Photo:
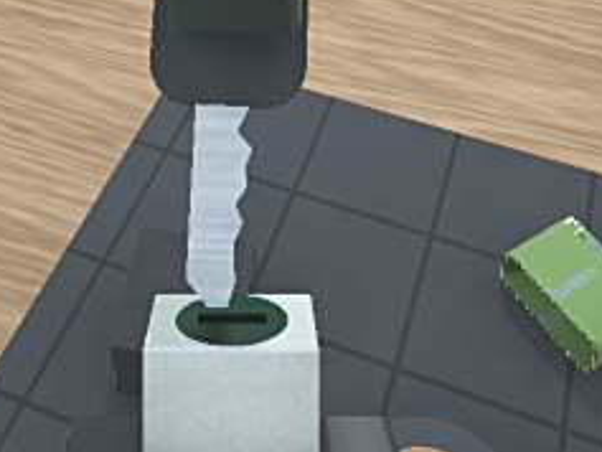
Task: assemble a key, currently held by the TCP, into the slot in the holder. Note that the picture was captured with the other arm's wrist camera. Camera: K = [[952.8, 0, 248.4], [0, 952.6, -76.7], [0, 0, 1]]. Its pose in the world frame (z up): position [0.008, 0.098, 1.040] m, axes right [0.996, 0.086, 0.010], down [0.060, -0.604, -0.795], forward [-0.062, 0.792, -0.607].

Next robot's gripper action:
Tilt the key's rear end 2.8 deg left and 18.4 deg closer to the camera, pivoting on its tip. Shift the key 2 mm right. Then slide it straight in.
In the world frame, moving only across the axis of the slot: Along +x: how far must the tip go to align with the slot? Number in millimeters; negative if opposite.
2
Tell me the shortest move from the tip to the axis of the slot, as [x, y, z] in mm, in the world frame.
[1.8, 0.2, 0.0]
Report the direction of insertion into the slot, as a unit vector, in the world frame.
[0.06, -0.57, -0.82]
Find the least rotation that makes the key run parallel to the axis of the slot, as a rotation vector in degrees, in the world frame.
[19, 0, 2]
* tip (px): (217, 306)
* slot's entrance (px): (232, 319)
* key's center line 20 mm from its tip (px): (224, 136)
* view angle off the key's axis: 83.9 deg
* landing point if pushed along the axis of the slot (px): (217, 319)
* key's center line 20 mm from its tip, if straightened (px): (216, 142)
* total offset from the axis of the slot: 2 mm
